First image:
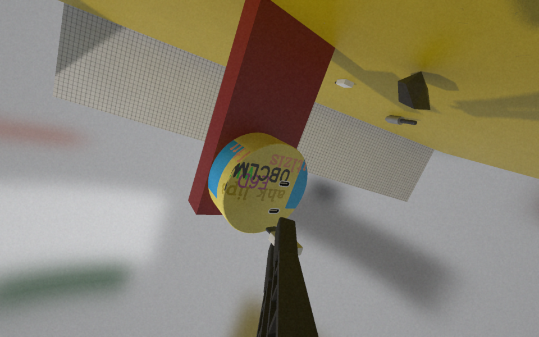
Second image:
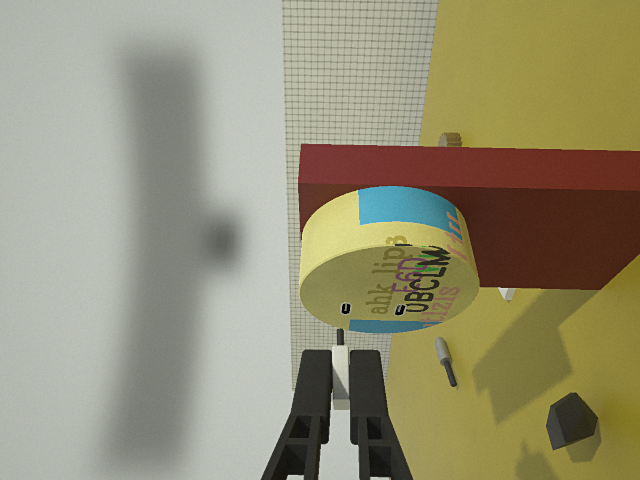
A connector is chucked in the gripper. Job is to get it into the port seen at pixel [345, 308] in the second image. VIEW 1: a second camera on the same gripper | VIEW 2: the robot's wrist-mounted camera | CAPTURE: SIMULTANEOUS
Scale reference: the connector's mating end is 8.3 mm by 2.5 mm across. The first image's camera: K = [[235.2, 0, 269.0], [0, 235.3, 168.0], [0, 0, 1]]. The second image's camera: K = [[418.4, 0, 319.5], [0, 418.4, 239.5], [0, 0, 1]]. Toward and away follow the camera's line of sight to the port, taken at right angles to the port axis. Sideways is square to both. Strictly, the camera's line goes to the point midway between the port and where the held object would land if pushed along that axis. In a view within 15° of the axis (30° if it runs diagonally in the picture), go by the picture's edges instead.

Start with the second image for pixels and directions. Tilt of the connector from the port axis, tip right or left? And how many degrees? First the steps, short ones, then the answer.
Tip at (340, 332)
20 mm back along its center line: (341, 390)
If it were straight, that would be at (340, 390)
The difference has a component of 0.7 px right
At about 3.07 px/mm, that's 0.7 / 3.07 = 0.2 mm
Its back end leans asin(0.2 / 20) = 1° that way, so its tip points left
=> left, 1°
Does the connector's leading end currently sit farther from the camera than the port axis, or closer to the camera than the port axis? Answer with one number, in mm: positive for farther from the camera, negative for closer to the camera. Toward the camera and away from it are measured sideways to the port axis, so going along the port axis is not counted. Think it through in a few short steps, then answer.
The second image: tip at (340, 332), port at (345, 308)
The first image: tip at (270, 228), port at (274, 210)
Let g be the gap along the axis, d the offset away from the second image's camera, and s the offset to the right in the second image
s ≈ -2.2 mm
In the second image it looks 8.4 mm out along the axis: 0.89 g + 0.46 d = 8.4
In the first image it looks 9.4 mm across the axis (down is positive): -0.56 d - 0.83 s = 9.4
Solving: g = 16.4 mm, d = -13.5 mm
=> -13.5
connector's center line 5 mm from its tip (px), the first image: (274, 232)
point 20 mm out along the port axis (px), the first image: (290, 226)
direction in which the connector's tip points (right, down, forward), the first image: [-0.54, -0.37, 0.75]
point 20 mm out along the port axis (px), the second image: (346, 356)
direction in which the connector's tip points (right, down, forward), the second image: [0.01, -0.80, 0.60]
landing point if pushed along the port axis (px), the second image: (340, 291)
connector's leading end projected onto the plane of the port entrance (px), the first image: (257, 214)
